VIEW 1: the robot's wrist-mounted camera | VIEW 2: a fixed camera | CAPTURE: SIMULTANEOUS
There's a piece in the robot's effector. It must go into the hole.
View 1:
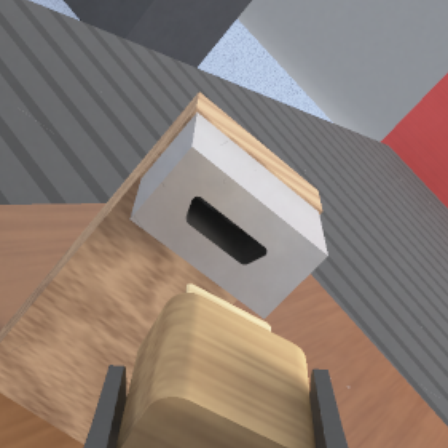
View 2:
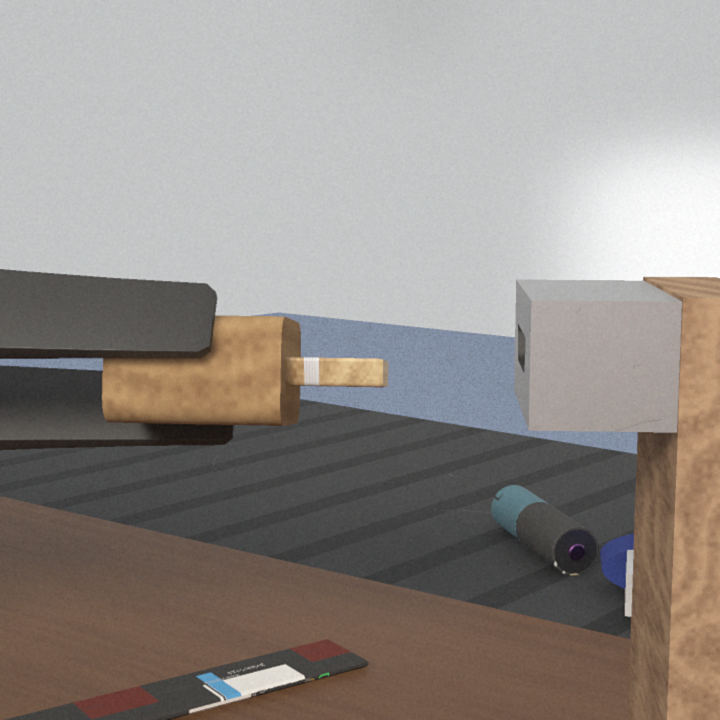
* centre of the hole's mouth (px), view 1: x=224, y=233
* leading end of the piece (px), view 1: x=224, y=312
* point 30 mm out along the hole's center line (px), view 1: x=221, y=304
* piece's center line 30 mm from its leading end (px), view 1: x=219, y=407
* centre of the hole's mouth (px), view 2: x=521, y=348
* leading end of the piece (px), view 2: x=385, y=373
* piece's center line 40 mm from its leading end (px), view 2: x=155, y=369
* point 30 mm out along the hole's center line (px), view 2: x=347, y=346
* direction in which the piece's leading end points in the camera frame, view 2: [1.00, 0.02, -0.07]
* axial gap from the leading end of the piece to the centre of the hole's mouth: 23.2 mm
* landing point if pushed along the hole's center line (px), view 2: x=522, y=375
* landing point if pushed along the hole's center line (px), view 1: x=226, y=257
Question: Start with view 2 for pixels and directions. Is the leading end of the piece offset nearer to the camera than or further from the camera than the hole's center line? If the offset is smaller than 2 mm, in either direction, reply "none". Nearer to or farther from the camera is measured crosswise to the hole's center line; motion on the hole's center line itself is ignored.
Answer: nearer
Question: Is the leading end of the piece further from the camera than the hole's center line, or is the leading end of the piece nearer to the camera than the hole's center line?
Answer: nearer
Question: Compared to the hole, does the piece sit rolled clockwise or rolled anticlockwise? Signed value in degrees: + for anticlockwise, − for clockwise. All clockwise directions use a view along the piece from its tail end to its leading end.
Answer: 10
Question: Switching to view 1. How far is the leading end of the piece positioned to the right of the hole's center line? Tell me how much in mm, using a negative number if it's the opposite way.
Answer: 0.5
